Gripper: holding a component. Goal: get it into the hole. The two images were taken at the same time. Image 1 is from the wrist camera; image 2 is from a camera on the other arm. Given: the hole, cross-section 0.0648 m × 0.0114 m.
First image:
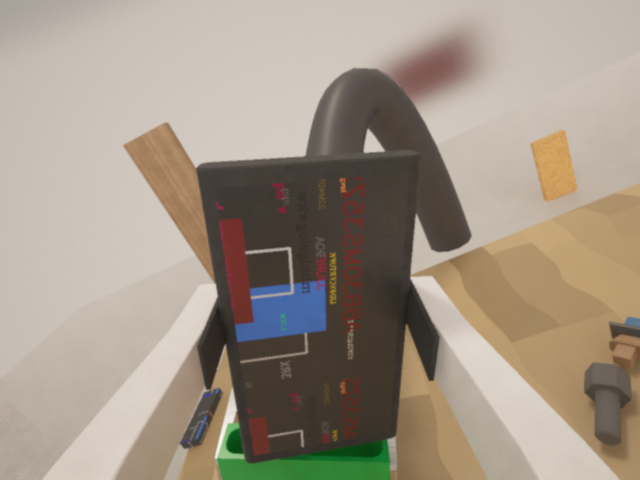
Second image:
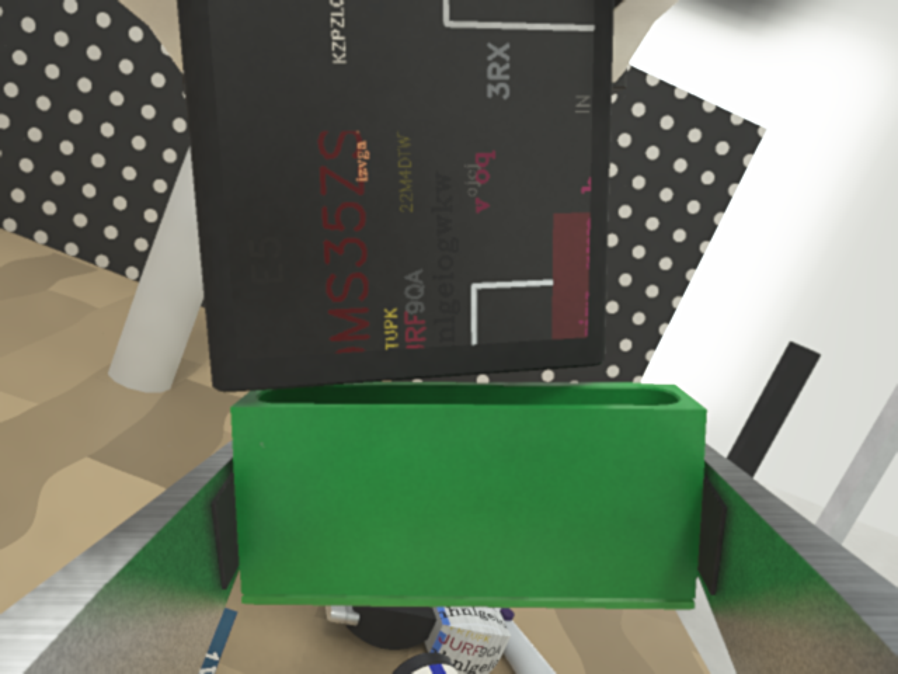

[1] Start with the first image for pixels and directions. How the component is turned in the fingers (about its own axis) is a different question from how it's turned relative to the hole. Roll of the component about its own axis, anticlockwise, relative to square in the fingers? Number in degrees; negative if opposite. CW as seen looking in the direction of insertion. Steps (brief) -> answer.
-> Across its tip, its midline runs from (246, 455) to (393, 429)
Square in the fingers, that would run from (247, 444) to (396, 438)
So it's rolled about 8° anticlockwise
So: 8
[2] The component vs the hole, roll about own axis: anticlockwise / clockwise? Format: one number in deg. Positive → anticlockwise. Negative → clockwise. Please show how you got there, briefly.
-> Across its tip, its midline runs from (246, 455) to (393, 429)
Matched to the hole, that would run from (248, 439) to (397, 444)
So it's rolled about 13° anticlockwise
So: 13
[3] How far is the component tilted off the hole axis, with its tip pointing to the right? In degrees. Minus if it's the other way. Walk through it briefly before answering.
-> Tip at (322, 441)
50 mm back along its center line: (318, 344)
If it were straight, that would be at (316, 347)
The difference has a component of 3.0 px to the right
At about 2.88 px/mm, that's 3.0 / 2.88 = 1.0 mm
Its rear end leans asin(1.0 / 50) = 1° that way, so its tip points to the left
So: -1
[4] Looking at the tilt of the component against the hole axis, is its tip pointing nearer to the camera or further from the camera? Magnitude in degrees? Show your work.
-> If it were straight, the component would be seen about 35° from end-on
It's seen about 37° from end-on
Its rear end leans 37 - 35 = 2° further from the camera, so its tip points nearer to the camera
So: 2° nearer
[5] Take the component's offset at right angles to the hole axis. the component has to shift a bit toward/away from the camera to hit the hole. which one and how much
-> away, 3.1 mm
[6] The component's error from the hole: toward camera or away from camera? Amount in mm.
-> Toward camera, 3.1 mm.
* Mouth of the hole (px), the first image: (303, 441)
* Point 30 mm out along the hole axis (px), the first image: (298, 389)
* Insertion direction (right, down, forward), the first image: [0.04, 0.90, 0.44]
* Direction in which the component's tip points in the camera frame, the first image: [0.03, 0.91, 0.41]
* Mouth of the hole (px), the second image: (466, 394)
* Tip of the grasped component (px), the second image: (417, 372)
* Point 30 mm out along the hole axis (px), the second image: (467, 198)
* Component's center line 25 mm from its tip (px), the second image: (412, 212)
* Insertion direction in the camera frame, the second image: [0.00, 0.99, 0.17]
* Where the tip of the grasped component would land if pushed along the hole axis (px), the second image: (417, 390)
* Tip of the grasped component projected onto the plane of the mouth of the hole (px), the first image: (322, 446)
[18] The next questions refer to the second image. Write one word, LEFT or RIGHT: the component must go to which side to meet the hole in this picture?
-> RIGHT
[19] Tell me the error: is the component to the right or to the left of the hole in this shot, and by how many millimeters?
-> To the left, 7.7 millimeters
